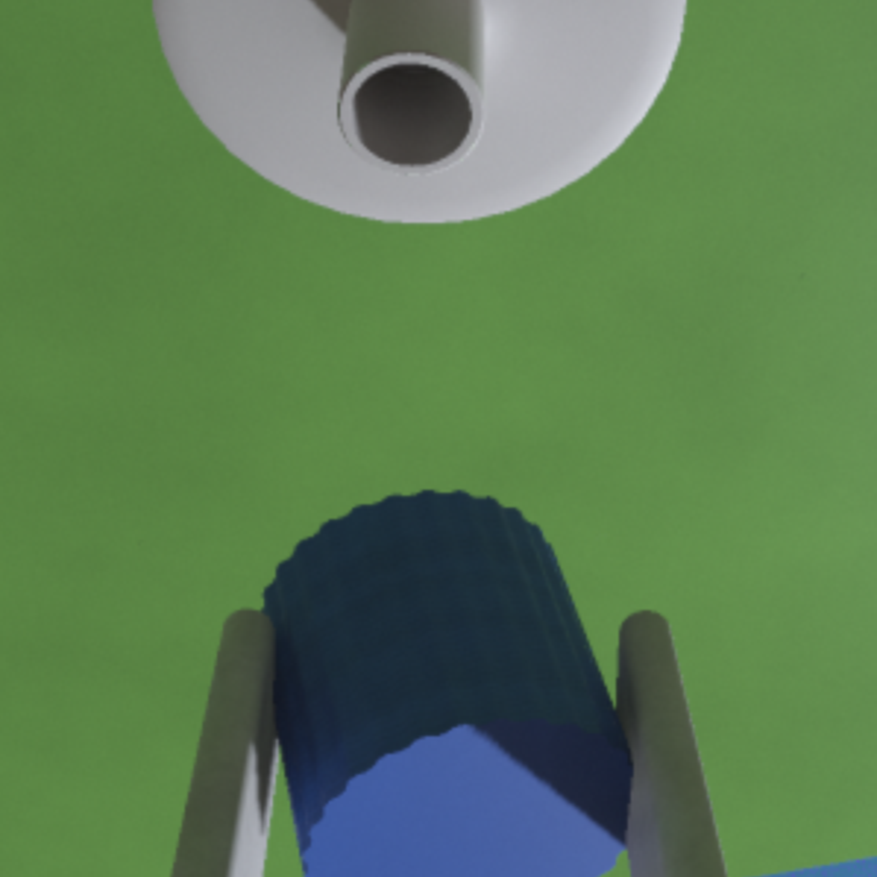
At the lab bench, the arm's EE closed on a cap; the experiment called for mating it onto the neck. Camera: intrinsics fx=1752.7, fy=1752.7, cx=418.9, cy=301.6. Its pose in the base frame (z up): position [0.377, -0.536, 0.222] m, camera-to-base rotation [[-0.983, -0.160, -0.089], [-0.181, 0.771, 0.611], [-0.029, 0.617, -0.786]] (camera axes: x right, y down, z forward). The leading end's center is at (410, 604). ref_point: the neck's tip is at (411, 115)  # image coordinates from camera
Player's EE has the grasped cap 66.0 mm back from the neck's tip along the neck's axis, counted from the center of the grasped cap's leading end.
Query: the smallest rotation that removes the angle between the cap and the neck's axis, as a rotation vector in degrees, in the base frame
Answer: [-4, 13, 0]

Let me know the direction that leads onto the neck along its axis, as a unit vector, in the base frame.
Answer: [0.00, 0.00, -1.00]

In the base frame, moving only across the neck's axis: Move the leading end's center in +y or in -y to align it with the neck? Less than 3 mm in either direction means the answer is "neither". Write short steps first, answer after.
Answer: Move right ≈ -2.1 mm, along [-0.99, -0.14, 0.00]
Move away from the camera ≈ 0.1 mm, along [-0.14, 0.99, 0.00]
y: -2.1 × -0.14 + 0.1 × 0.99 = 0.4 mm
Answer: neither

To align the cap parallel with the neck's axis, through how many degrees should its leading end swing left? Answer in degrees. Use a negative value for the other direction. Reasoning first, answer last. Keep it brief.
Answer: Leading end at (410, 604)
20 mm back along its center line: (475, 833)
If it were straight, that would be at (399, 843)
The difference has a component of 75.1 px right
At about 15.87 px/mm, that's 75.1 / 15.87 = 4.7 mm
Its tail end leans asin(4.7 / 20) = 14° that way, so its leading end points left
Answer: -14

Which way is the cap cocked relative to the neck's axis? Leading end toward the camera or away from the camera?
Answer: away

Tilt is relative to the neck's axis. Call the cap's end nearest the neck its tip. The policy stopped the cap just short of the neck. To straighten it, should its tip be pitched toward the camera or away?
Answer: Its tip should be pitched toward the camera.
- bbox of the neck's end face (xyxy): [337, 51, 485, 177]
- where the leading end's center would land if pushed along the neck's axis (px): (431, 115)
